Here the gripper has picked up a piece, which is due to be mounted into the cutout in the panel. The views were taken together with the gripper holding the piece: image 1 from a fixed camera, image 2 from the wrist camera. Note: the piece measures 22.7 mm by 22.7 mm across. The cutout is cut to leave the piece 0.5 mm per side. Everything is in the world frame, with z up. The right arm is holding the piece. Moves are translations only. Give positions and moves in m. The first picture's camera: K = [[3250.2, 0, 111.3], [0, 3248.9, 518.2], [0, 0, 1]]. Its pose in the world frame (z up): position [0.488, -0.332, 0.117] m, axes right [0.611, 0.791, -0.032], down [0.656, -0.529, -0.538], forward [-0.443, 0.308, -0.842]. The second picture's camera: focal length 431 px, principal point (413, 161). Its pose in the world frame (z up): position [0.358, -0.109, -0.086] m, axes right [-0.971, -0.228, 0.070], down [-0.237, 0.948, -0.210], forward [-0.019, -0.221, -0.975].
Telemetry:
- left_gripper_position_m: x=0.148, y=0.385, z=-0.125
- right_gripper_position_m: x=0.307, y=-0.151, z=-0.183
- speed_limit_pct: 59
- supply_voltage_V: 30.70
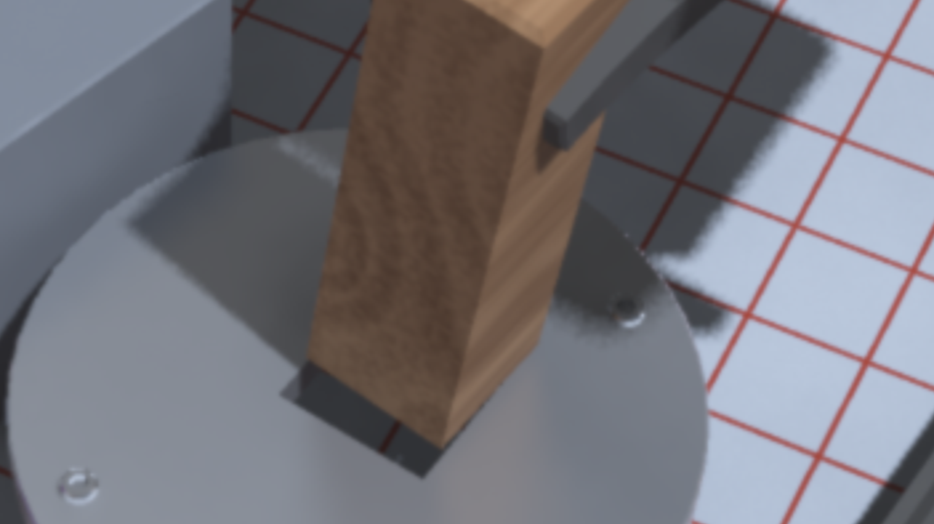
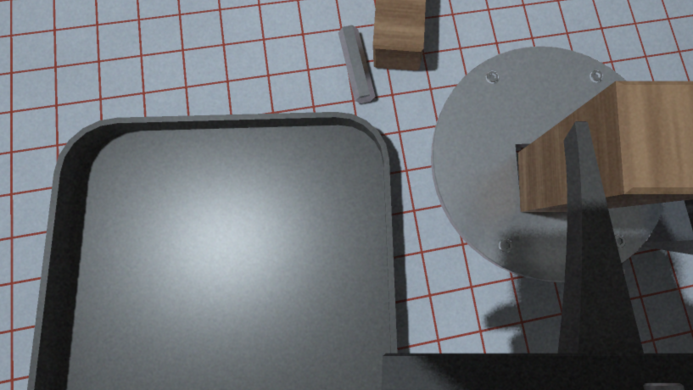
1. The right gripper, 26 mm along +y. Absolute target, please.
x=0.307, y=-0.125, z=-0.183
